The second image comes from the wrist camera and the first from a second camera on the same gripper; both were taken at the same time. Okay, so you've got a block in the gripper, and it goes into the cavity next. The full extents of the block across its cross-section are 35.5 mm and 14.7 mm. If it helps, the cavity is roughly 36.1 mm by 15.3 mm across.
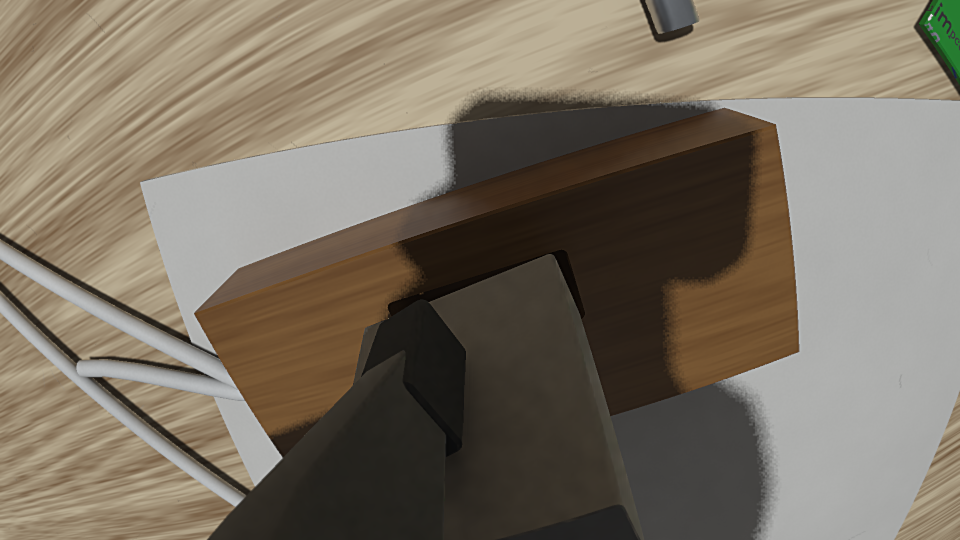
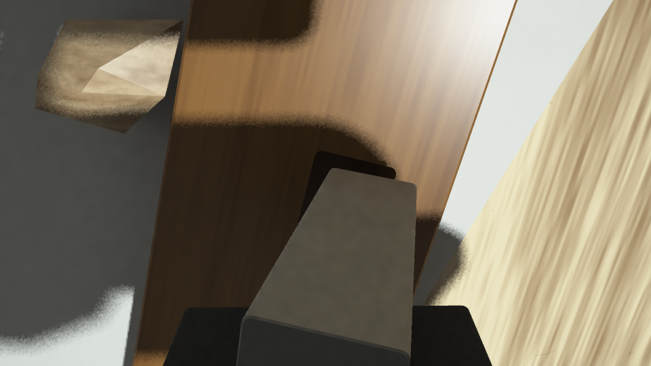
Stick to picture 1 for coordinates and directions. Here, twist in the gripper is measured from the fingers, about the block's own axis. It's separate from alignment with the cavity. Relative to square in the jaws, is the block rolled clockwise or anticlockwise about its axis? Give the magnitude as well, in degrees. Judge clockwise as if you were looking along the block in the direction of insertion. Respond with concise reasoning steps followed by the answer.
Across its leading end, its midline runs from [383, 356] to [567, 285]
Square in the fingers, that would run from [392, 366] to [560, 273]
So it's rolled about 9° clockwise
Answer: clockwise, 9°
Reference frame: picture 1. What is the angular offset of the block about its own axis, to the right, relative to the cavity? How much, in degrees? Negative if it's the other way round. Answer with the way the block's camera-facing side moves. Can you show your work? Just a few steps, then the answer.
Across its leading end, its midline runs from [383, 356] to [567, 285]
Matched to the cavity, that would run from [379, 350] to [570, 293]
So it's rolled about 5° to the left
Answer: -5
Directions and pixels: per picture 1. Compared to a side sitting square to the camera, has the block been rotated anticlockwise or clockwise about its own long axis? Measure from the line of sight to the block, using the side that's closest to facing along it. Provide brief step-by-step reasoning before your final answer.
Across its leading end, its midline runs from [383, 356] to [567, 285]
Square to the camera, that would run from [370, 326] to [573, 318]
So it's rolled about 23° anticlockwise
Answer: anticlockwise
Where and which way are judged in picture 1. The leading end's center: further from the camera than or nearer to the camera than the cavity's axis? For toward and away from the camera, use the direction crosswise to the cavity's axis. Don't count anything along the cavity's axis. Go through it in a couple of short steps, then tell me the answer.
Picture 1: leading end at [471, 323], cavity at [486, 311]
Picture 2: leading end at [355, 270], cavity at [332, 246]
Let g be the gap along the axis, d the offset away from picture 1's camera, and s the offset to the right in picture 1
s ≈ -2.6 mm
In picture 1 it looks 2.2 mm out along the axis: 0.46 g + 0.89 d + 0.02 s = 2.2
In picture 2 it looks 4.3 mm out along the axis: 0.44 g - 0.52 d + 0.73 s = 4.3
Solving: g = 10.6 mm, d = -2.9 mm
Answer: nearer
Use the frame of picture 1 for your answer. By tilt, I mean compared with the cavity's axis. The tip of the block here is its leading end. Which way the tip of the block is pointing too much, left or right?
It points too much to the left.
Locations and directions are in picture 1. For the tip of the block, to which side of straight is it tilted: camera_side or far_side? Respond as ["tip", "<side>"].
["tip", "camera_side"]
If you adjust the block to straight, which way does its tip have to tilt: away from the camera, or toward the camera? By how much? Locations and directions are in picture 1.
Away from the camera, 9 degrees
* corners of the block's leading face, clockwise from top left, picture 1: [362, 328], [552, 251], [581, 317], [403, 383]
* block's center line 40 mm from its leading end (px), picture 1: [480, 524]
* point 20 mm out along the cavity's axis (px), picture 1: [485, 368]
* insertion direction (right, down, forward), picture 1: [0.02, -0.39, 0.92]
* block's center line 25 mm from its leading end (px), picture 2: [333, 354]
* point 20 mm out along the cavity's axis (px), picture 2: [332, 301]
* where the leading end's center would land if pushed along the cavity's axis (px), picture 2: [353, 244]
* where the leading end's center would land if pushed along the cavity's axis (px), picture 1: [473, 296]
